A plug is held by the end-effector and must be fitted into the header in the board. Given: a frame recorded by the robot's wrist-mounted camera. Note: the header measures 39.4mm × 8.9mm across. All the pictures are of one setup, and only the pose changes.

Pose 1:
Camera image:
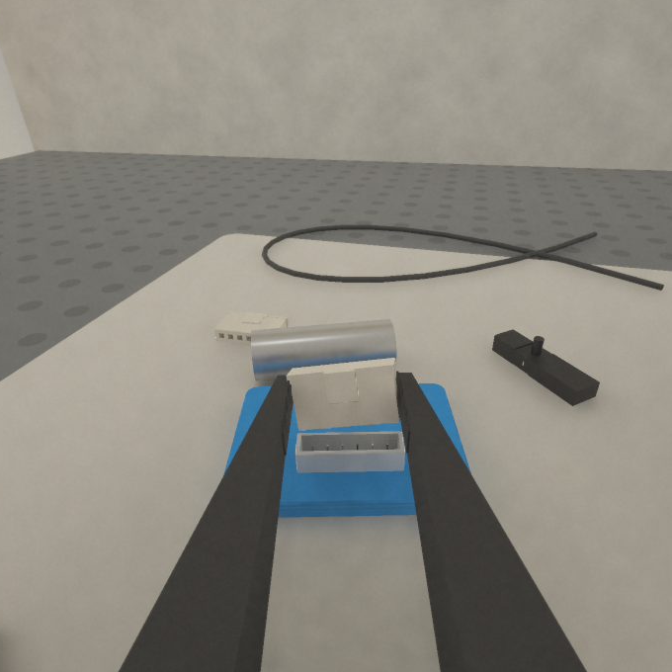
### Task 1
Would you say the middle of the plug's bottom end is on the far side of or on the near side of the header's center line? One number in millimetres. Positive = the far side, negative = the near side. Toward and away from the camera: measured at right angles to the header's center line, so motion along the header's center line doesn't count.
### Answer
0.2

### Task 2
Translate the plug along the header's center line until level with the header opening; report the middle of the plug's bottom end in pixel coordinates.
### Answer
(349, 441)

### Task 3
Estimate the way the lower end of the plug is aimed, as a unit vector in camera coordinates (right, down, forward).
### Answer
[0.15, 0.96, 0.22]

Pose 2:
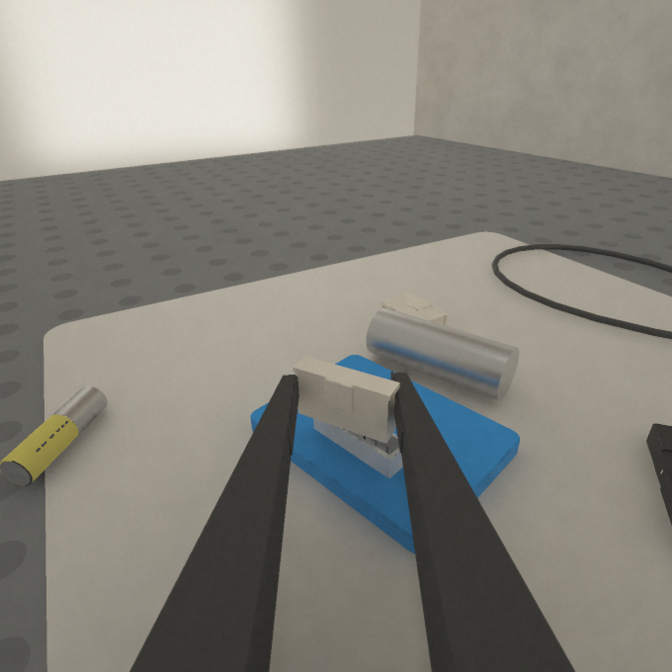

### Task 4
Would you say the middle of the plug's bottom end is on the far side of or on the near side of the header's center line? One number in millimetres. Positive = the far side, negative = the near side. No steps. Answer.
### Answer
-2.6

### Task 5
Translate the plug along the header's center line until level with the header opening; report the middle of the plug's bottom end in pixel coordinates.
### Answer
(345, 429)

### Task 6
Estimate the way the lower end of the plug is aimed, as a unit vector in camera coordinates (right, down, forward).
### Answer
[0.02, 0.86, 0.50]

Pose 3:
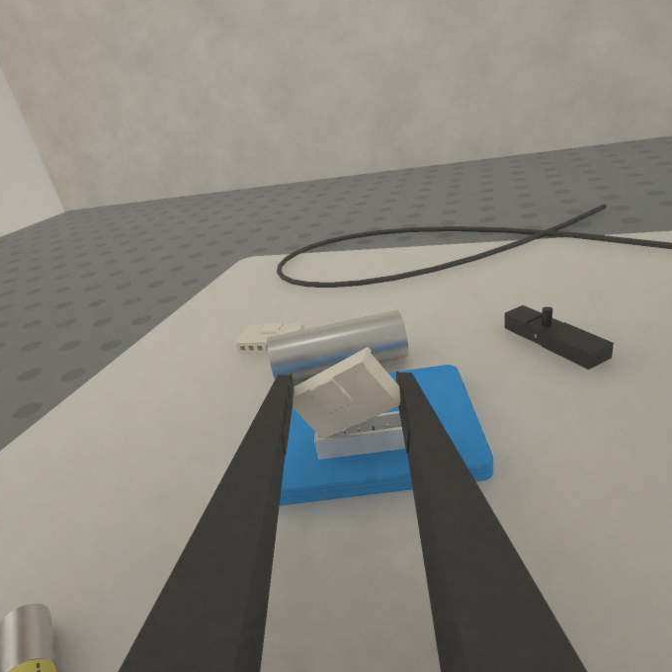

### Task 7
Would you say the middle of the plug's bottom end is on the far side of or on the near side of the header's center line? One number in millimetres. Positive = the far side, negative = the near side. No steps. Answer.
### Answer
-7.3

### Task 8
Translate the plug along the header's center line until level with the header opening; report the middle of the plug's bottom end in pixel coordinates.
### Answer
(365, 436)

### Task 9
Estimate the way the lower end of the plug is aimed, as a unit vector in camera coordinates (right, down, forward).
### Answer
[0.63, 0.72, 0.29]

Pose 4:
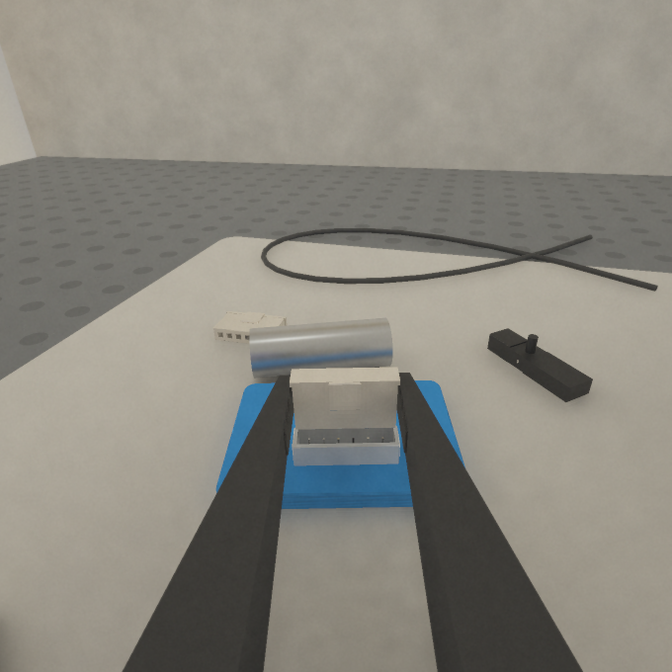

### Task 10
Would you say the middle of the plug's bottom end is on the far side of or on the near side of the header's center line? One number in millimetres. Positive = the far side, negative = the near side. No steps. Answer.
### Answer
0.0

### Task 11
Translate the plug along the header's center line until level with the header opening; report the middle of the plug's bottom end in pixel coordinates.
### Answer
(345, 435)

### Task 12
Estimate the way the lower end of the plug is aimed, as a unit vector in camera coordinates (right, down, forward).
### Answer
[0.02, 0.86, 0.50]

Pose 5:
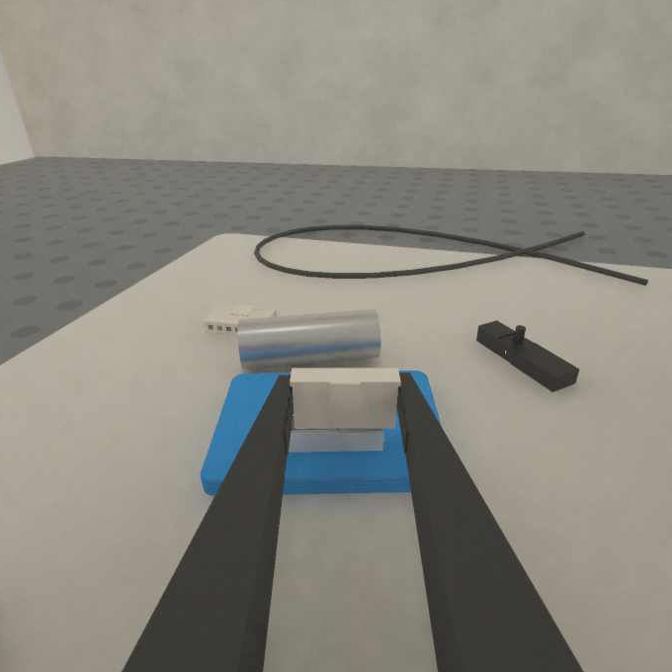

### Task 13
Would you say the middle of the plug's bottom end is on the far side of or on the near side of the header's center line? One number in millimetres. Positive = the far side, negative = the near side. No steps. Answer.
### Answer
-3.5

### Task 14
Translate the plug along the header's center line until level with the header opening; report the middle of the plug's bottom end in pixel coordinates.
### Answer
(344, 427)

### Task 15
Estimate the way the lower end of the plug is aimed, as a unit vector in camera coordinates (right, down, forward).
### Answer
[-0.01, 0.86, 0.50]

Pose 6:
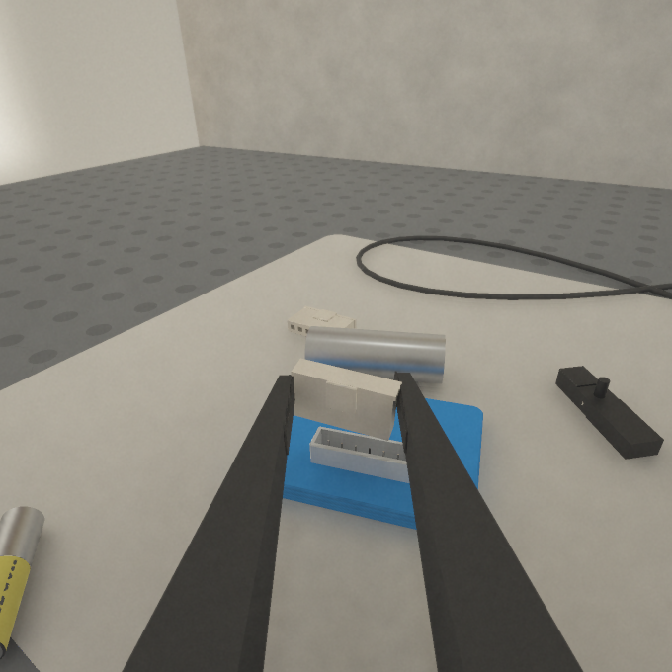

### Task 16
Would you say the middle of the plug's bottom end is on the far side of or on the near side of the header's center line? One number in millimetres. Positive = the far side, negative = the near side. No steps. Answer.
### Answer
-0.7

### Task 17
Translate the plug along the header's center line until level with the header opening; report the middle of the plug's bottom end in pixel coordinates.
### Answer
(344, 445)

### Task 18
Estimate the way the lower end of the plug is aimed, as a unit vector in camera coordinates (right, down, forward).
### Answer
[-0.03, 0.83, 0.56]

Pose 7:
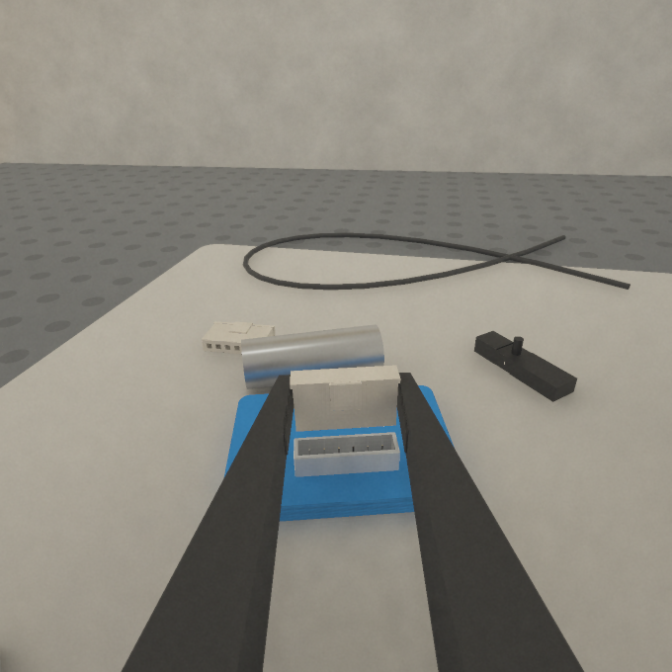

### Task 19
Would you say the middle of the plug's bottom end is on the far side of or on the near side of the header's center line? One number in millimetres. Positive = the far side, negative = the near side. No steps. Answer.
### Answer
0.0

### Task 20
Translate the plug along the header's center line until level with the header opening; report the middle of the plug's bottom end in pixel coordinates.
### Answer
(346, 444)

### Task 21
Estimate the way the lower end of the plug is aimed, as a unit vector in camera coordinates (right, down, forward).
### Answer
[0.02, 0.86, 0.51]

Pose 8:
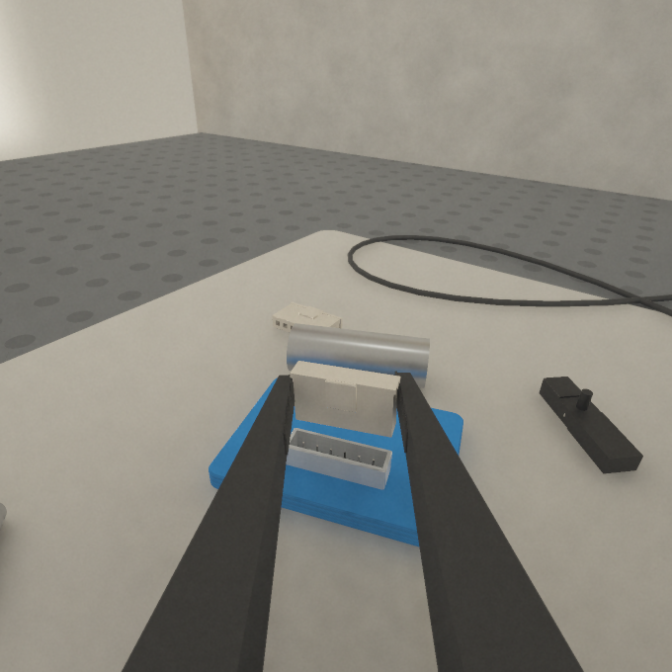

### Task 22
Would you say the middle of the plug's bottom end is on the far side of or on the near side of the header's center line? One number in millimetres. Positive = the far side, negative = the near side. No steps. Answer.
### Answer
2.4

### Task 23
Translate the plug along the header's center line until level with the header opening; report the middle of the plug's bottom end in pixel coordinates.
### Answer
(344, 444)

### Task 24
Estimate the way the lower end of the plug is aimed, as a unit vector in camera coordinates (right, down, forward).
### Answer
[0.02, 0.86, 0.50]
